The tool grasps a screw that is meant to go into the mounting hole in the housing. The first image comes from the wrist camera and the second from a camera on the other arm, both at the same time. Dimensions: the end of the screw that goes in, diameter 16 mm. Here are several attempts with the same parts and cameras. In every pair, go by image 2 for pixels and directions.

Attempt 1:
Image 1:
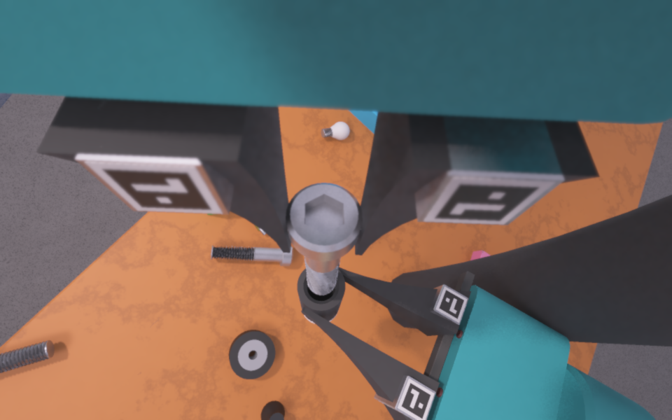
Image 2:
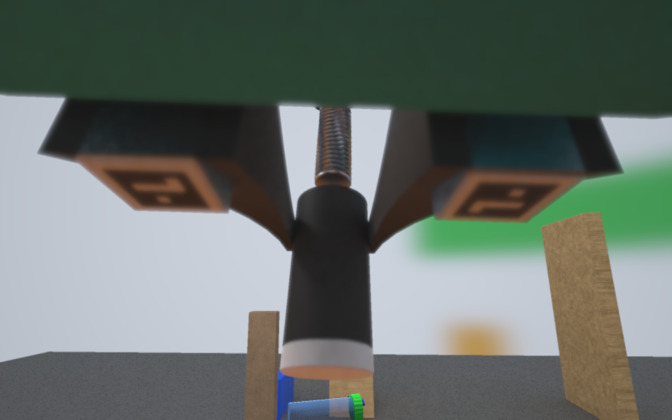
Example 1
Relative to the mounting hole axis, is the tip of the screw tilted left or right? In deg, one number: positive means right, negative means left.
0
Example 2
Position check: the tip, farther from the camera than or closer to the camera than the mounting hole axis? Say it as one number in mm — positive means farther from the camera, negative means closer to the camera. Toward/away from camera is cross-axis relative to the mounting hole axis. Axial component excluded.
-0.1
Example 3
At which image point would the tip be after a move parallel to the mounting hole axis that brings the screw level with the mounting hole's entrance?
(332, 205)
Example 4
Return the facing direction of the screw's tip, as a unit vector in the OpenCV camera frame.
[-0.02, 0.83, -0.55]

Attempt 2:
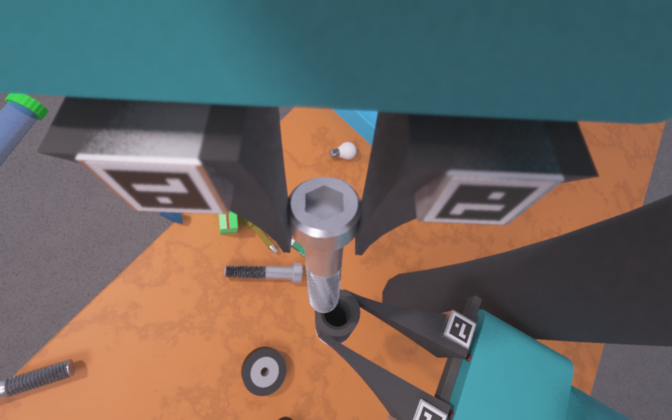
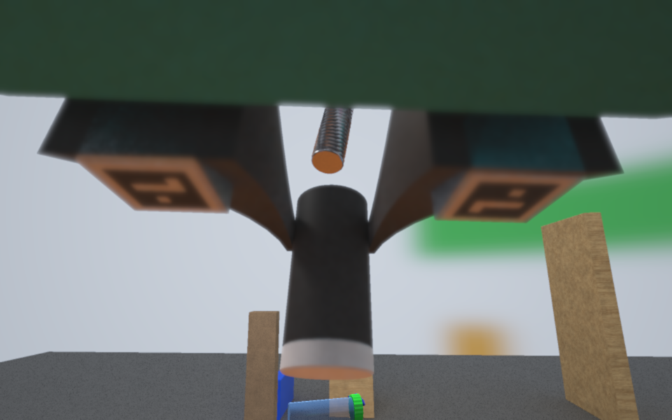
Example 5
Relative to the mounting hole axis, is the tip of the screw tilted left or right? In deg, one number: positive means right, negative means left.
-7
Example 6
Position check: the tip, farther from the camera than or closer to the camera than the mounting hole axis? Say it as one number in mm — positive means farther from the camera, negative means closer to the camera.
8.6
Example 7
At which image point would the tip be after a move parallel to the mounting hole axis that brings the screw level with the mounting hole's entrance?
(324, 217)
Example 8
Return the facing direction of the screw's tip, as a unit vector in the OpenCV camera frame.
[-0.14, 0.78, -0.61]

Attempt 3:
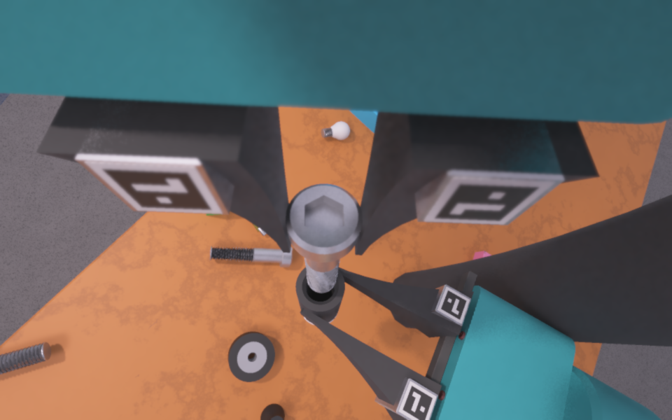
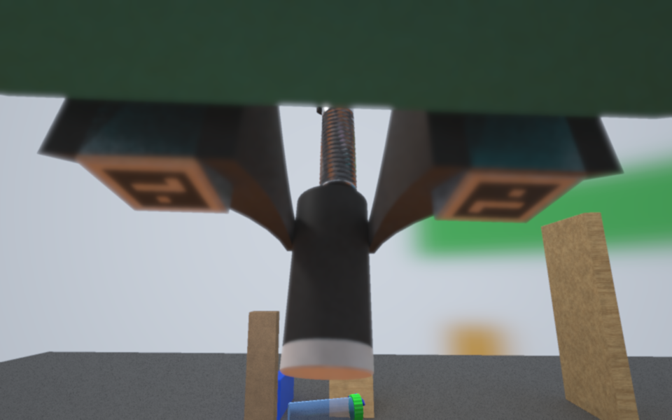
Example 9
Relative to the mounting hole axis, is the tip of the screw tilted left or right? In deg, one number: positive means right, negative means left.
1
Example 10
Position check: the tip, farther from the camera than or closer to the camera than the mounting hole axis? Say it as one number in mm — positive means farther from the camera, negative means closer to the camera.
0.5
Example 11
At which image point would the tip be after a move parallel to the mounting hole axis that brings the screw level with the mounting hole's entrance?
(337, 206)
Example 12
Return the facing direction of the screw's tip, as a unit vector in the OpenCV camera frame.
[0.00, 0.84, -0.54]

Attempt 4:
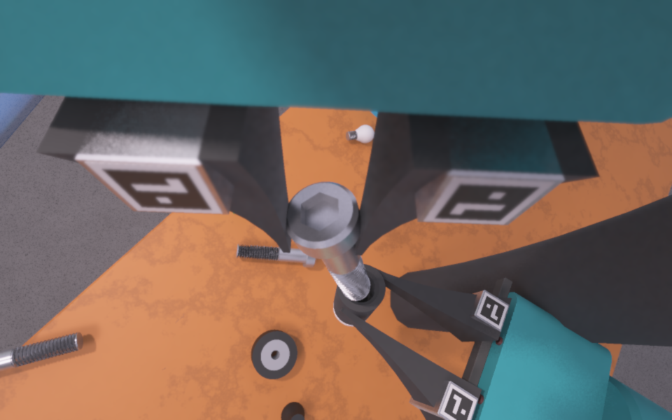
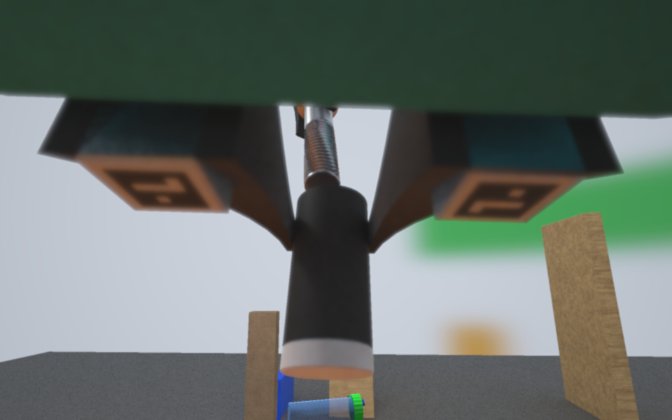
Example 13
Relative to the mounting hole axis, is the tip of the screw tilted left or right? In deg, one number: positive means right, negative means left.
4
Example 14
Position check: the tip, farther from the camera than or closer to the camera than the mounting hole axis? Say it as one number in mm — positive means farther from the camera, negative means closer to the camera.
2.5
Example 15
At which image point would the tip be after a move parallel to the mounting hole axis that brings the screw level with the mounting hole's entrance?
(321, 208)
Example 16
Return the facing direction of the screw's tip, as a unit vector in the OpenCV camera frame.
[0.06, 0.69, -0.72]
